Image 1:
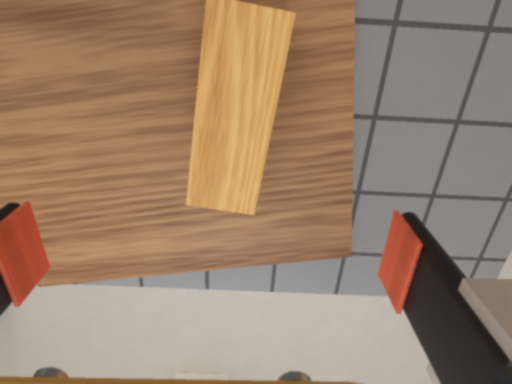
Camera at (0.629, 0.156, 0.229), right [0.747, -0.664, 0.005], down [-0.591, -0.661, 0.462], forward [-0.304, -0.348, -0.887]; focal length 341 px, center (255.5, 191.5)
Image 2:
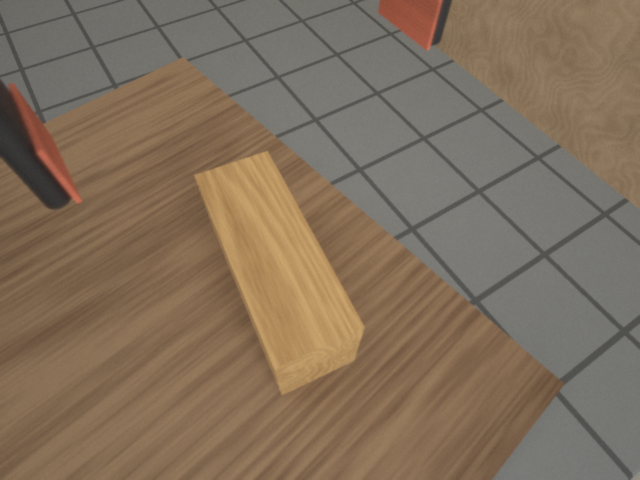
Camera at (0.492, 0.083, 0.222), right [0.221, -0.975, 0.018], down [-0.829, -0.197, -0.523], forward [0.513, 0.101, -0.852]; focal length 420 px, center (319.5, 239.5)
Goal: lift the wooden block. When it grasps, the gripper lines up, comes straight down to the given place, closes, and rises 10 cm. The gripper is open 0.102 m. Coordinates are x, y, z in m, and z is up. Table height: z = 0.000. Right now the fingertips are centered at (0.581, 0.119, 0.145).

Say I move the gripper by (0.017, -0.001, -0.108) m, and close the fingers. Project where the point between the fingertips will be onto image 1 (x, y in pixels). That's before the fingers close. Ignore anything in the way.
(257, 112)

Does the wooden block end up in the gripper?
Yes.

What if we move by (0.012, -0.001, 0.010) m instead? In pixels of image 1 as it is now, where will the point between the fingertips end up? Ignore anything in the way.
(245, 239)

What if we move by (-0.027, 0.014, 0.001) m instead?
(119, 260)

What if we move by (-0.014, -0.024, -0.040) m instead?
(240, 236)
